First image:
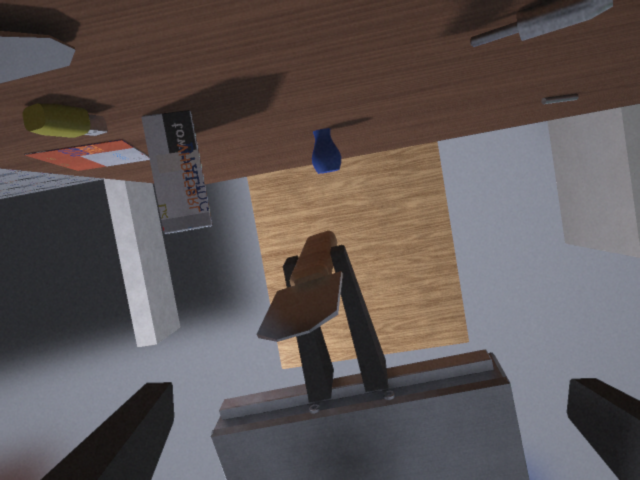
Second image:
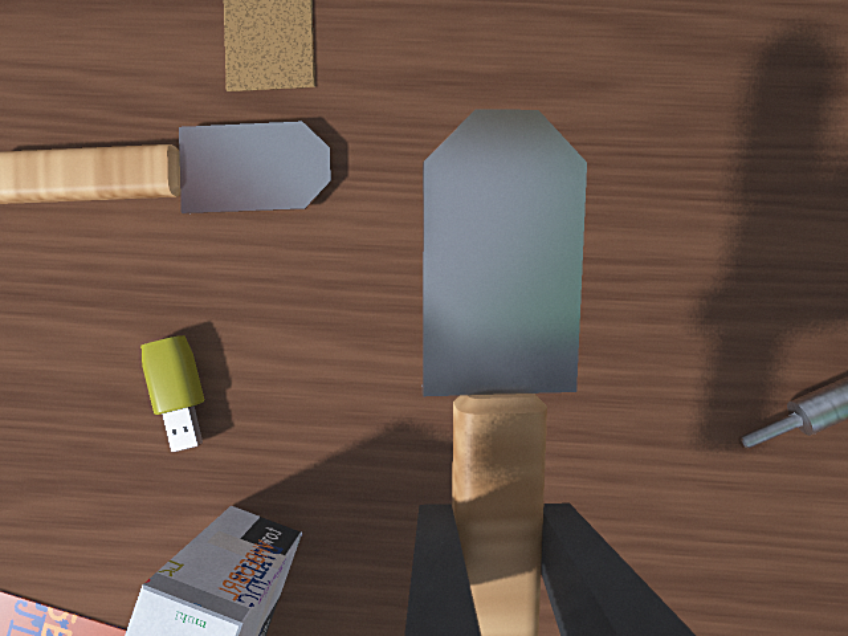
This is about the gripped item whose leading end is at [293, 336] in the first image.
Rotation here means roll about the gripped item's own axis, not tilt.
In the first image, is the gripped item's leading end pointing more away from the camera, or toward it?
Toward
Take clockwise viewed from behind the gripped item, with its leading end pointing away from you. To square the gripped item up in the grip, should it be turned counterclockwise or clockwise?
Counterclockwise
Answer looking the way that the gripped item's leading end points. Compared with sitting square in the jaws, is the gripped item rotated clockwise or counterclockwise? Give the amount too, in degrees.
Clockwise, 4°
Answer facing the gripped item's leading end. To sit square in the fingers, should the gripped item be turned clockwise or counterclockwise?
Clockwise
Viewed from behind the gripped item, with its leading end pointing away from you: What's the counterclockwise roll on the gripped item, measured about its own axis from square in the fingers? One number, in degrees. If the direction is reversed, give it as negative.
-4
